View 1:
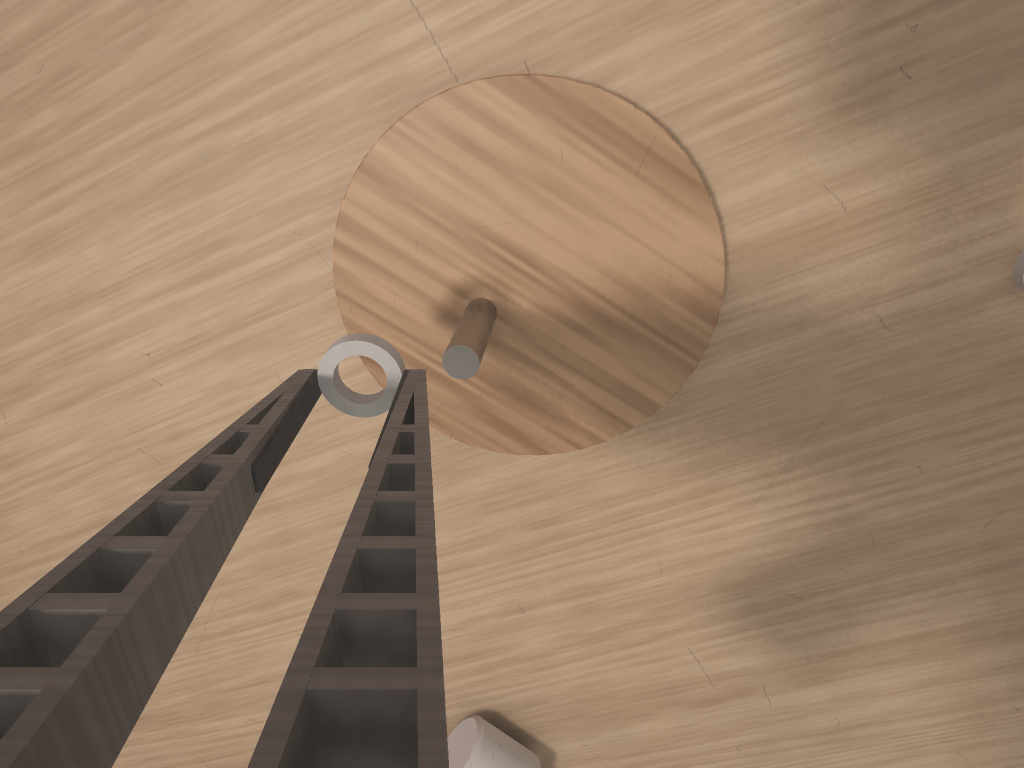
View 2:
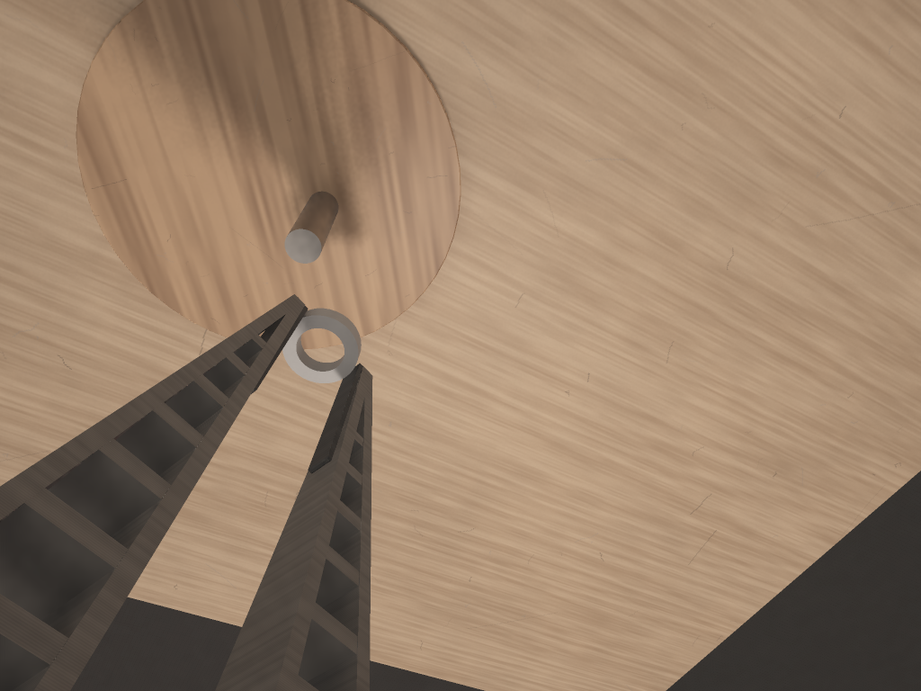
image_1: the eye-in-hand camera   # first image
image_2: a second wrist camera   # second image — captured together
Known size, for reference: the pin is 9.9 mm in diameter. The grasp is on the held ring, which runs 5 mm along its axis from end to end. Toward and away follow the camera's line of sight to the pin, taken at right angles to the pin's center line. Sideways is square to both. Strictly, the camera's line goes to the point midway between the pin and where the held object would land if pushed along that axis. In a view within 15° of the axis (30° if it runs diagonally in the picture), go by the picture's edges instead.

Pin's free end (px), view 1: [460, 362]
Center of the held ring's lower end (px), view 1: [364, 371]
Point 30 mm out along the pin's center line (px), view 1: [437, 418]
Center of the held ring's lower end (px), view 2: [324, 342]
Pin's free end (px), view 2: [303, 246]
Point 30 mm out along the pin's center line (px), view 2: [280, 292]
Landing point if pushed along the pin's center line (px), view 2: [334, 307]
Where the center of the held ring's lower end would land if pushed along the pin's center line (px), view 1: [388, 338]
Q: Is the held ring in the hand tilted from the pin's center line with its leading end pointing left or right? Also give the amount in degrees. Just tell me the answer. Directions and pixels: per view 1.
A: Left, 4 degrees
